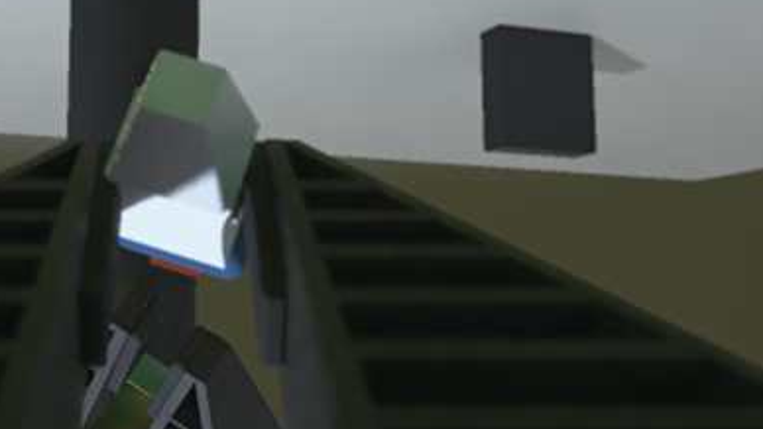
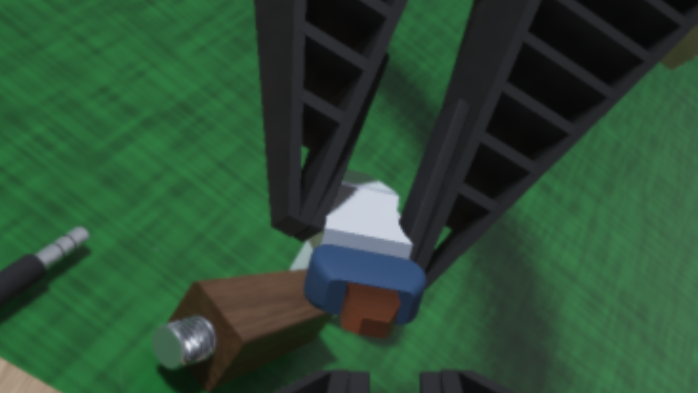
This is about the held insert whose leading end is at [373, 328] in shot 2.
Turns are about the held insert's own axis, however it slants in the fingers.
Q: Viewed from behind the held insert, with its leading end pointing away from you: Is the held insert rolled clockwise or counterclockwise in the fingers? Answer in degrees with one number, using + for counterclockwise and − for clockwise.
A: -18
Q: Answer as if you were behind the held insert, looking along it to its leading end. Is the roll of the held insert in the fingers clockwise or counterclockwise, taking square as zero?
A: clockwise
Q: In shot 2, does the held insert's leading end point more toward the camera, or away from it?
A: toward
